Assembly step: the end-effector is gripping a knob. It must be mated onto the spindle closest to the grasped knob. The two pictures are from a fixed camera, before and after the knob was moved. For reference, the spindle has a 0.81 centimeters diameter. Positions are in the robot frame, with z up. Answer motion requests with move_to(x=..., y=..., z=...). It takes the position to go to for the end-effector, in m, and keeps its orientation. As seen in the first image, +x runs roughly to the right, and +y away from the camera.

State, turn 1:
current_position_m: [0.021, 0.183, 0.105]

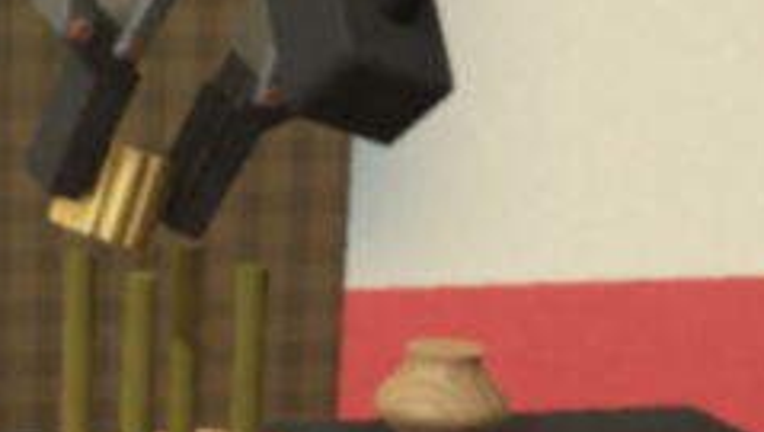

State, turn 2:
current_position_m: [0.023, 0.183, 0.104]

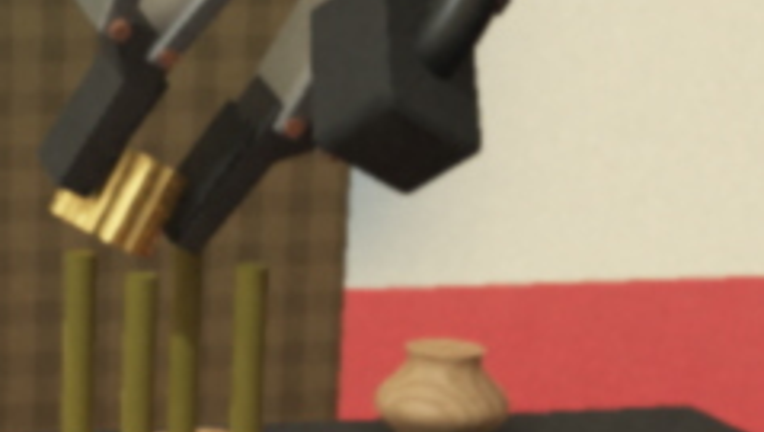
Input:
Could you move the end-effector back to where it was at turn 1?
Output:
move_to(x=0.021, y=0.183, z=0.105)
